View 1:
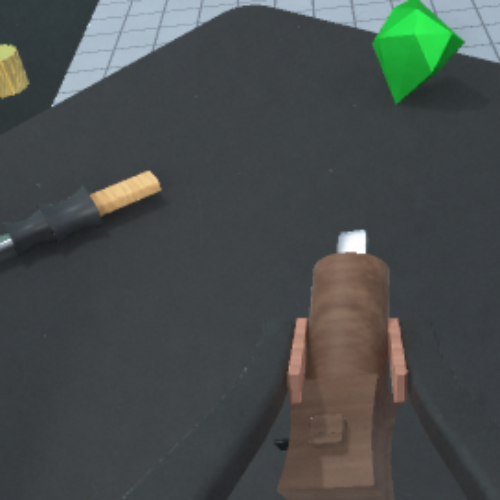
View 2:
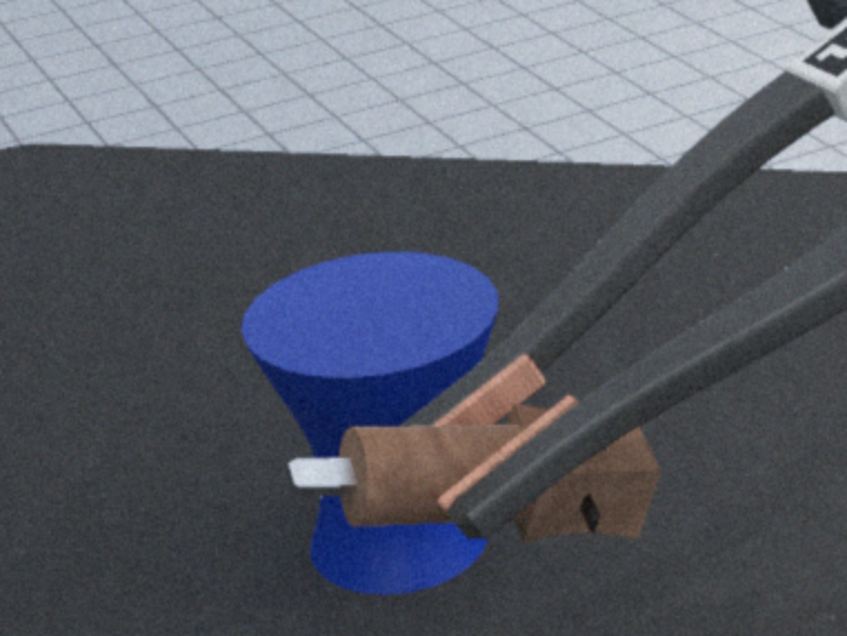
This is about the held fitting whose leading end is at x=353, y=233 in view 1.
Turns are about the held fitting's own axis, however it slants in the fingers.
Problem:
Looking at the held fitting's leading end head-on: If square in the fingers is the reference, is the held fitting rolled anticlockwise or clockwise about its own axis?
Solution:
Clockwise
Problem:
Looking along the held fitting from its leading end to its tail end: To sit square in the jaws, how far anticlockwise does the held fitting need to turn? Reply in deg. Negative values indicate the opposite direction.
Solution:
18
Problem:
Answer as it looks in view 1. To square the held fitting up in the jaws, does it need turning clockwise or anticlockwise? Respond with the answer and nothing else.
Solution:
Clockwise
